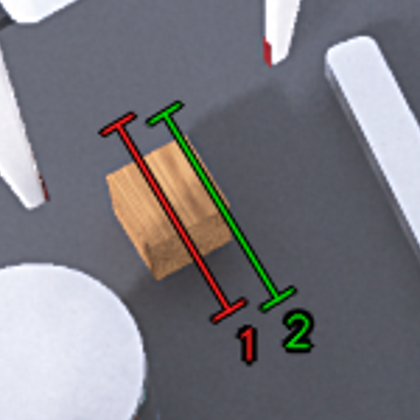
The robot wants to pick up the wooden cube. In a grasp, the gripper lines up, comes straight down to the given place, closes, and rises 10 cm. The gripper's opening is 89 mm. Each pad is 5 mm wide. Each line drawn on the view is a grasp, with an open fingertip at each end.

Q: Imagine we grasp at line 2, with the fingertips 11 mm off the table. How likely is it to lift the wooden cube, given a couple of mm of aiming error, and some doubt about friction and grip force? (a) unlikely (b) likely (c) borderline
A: a
